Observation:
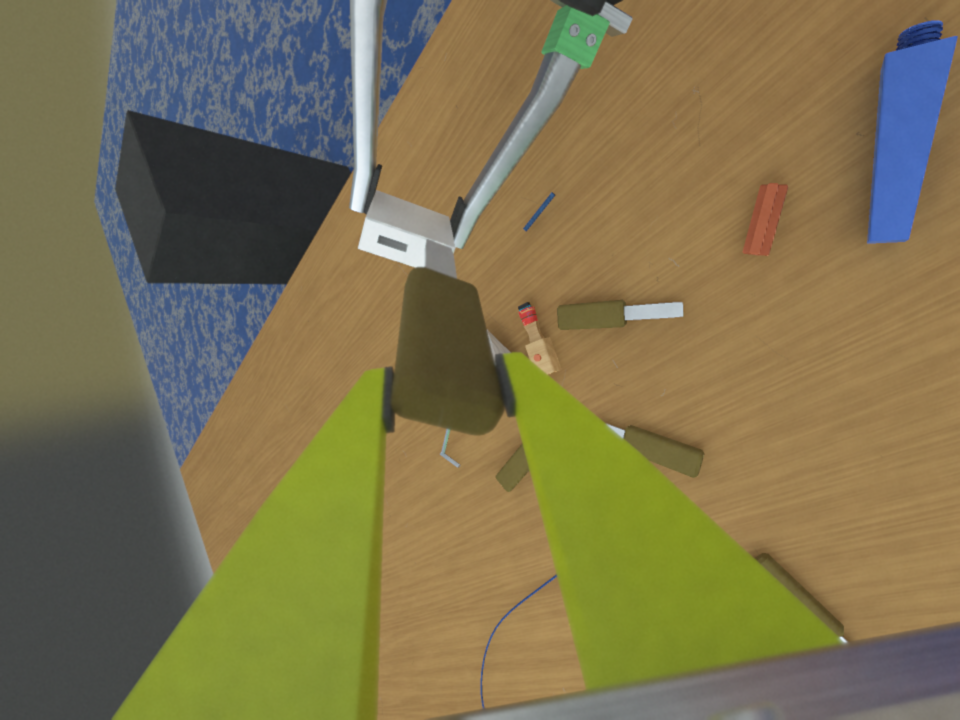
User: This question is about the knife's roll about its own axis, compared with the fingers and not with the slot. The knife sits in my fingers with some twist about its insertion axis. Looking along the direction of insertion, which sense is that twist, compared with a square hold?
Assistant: Clockwise

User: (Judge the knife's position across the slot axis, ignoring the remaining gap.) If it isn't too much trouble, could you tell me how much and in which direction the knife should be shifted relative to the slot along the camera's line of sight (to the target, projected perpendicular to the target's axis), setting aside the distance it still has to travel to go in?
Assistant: 9 mm away from the camera

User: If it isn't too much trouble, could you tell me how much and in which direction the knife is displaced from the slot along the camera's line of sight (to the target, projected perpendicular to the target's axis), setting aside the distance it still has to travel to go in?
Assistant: 9 mm toward the camera

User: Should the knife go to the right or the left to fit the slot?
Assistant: It should go to the left.
